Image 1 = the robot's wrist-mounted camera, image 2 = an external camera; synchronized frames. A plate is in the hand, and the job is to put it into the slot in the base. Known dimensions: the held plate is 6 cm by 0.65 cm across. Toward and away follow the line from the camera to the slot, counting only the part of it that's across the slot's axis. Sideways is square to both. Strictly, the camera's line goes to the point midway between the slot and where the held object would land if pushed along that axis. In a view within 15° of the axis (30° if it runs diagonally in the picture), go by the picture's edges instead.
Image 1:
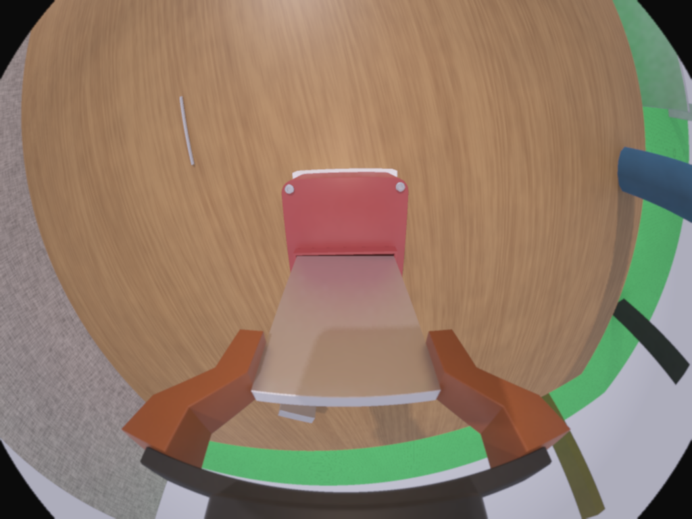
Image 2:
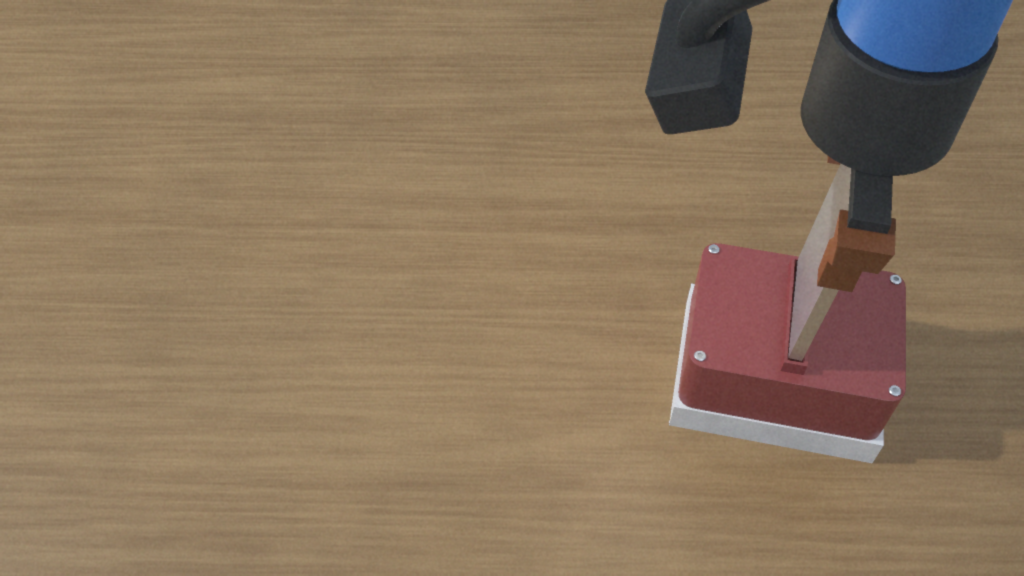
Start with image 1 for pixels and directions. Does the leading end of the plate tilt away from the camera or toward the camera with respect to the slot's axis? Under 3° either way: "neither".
neither

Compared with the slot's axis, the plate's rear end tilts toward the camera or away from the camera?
away

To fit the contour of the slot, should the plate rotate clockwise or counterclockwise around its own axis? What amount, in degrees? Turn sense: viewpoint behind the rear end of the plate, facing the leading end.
1° counterclockwise

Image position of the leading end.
(345, 260)

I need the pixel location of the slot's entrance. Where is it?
(345, 260)

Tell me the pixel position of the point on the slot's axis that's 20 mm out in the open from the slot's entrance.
(345, 276)

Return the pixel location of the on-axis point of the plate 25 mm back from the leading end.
(345, 282)

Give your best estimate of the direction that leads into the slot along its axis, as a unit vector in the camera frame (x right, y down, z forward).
[0.00, -0.43, 0.90]

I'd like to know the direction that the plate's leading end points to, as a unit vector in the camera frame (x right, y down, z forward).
[0.00, -0.46, 0.89]

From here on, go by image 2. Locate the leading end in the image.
(799, 308)

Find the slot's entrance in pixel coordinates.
(799, 308)

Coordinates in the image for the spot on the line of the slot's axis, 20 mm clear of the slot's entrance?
(808, 285)

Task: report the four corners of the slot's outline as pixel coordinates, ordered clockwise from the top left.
(795, 259), (810, 261), (803, 362), (788, 359)

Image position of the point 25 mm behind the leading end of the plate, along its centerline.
(813, 279)

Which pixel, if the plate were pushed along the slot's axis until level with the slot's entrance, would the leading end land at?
(799, 308)

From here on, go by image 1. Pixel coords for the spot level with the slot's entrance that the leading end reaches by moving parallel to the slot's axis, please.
(345, 260)
